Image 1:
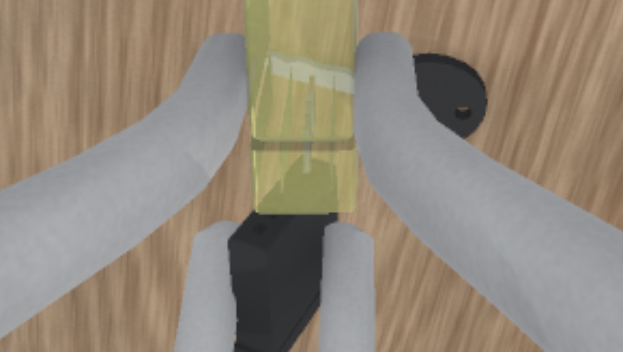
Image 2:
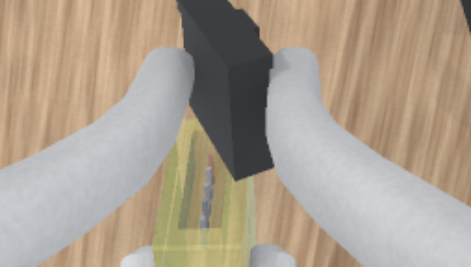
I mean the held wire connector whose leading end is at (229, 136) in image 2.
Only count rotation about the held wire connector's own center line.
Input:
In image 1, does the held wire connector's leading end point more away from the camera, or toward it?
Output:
Toward

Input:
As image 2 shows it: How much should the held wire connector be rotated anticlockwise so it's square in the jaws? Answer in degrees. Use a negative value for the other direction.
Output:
-26

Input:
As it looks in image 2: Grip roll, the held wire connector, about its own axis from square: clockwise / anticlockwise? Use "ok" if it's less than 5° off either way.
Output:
Anticlockwise
